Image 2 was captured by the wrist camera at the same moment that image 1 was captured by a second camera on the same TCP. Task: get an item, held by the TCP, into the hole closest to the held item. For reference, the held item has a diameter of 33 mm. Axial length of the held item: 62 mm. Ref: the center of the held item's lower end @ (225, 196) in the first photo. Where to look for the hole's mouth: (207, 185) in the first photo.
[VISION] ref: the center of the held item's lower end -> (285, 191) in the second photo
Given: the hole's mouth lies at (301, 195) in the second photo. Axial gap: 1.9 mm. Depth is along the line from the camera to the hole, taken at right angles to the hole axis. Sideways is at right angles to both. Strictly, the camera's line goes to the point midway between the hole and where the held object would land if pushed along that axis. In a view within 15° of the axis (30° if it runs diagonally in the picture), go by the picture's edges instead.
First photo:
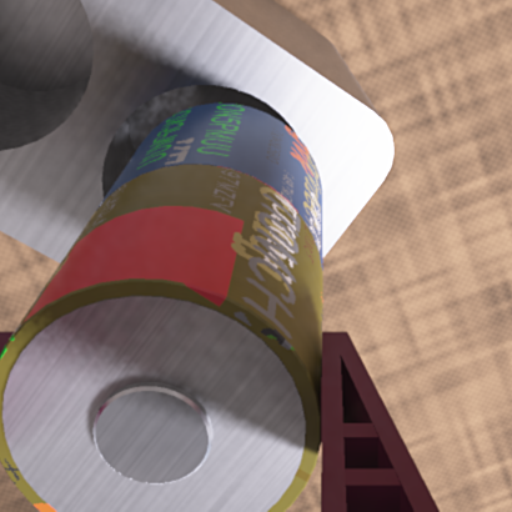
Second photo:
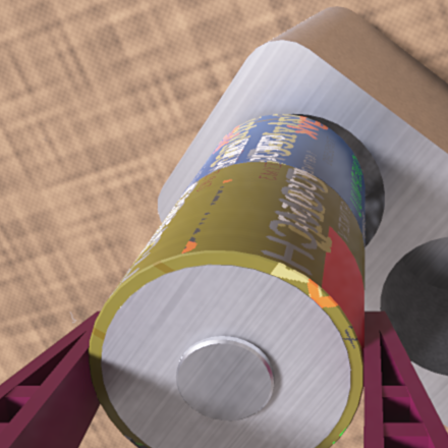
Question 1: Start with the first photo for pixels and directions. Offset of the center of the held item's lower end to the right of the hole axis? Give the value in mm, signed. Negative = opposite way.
3.0
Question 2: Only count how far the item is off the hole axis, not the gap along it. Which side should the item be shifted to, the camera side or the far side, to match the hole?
The camera side, 1.3 mm.
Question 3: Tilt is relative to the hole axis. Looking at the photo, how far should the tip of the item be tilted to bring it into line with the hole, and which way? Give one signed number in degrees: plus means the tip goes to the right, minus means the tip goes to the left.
-7°
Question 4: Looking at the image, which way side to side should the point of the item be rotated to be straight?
Left
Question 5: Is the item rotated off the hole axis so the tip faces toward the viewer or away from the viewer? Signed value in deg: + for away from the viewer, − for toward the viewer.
0
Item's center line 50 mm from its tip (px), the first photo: (174, 365)
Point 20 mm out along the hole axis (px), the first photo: (205, 234)
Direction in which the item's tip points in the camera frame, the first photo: [0.00, -0.35, 0.94]
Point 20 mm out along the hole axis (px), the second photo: (278, 235)
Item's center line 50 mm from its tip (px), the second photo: (242, 325)
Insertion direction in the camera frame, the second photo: [0.12, -0.35, 0.93]
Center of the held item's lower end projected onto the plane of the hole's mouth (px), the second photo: (287, 188)
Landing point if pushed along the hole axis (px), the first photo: (225, 192)
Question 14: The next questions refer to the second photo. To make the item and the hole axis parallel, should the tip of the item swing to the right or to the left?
Right
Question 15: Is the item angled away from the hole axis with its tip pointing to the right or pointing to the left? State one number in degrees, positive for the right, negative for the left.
-6
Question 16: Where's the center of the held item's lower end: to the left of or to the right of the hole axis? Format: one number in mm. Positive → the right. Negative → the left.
-3.3
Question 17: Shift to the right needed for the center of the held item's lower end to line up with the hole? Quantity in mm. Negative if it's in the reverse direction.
3.3
